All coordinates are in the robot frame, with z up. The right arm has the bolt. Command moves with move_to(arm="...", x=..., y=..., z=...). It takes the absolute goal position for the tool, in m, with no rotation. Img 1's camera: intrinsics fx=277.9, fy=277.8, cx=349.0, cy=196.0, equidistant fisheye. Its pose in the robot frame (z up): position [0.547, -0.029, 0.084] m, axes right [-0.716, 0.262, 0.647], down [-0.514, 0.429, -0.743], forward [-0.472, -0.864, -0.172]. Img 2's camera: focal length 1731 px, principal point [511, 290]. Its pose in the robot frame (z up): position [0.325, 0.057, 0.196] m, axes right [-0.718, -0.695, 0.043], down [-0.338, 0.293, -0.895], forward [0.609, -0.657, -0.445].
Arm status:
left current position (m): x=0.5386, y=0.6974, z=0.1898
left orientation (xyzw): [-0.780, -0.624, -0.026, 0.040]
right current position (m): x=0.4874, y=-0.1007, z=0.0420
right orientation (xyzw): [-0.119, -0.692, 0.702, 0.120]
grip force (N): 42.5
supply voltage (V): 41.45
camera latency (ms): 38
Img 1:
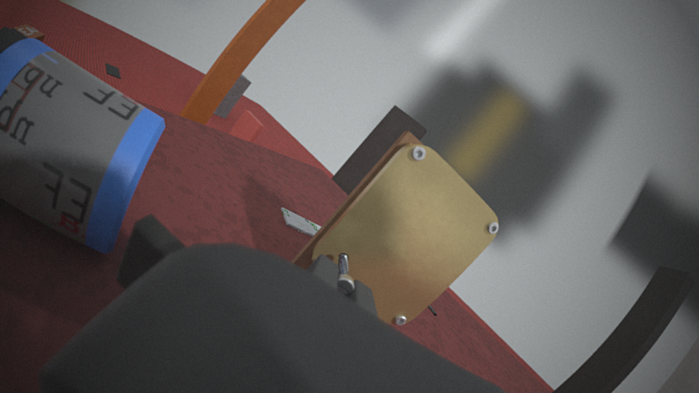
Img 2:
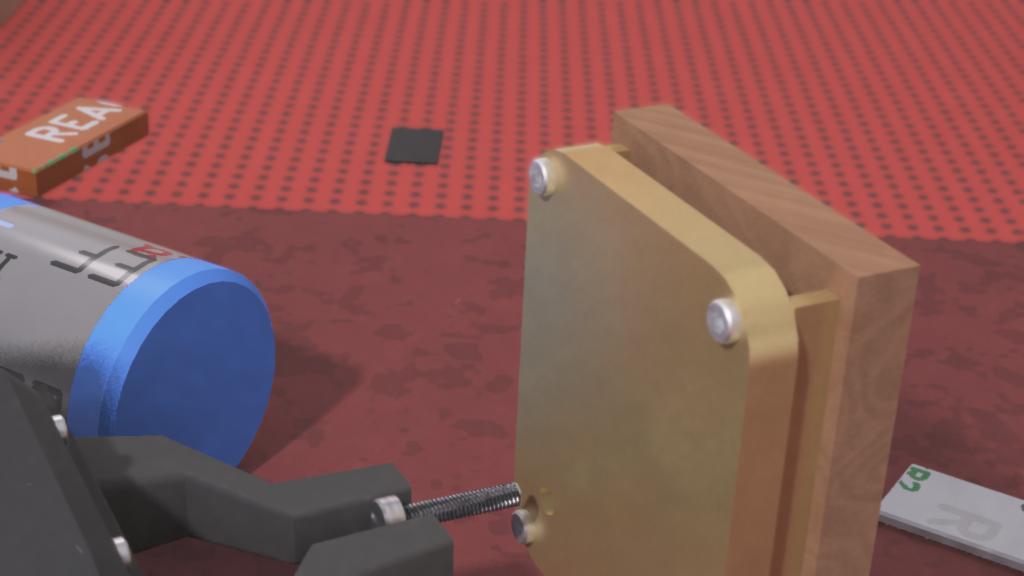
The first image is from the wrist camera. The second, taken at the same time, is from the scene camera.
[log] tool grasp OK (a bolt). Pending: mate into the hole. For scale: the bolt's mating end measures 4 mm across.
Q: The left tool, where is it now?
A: x=0.5386, y=0.6974, z=0.1898

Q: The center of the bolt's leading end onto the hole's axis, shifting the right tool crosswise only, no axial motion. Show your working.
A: Now at x=0.4874, y=-0.1007, z=0.0420
Move by x=-0.0013, y=0.0005, z=-0.0016
x: 0.4874 - 0.0013 = 0.4861
y: -0.1007 + 0.0005 = -0.1002
z: 0.0420 - 0.0016 = 0.0404
Final answer: move_to(arm="right", x=0.4861, y=-0.1002, z=0.0404)

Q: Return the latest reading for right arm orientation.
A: [-0.119, -0.692, 0.702, 0.120]
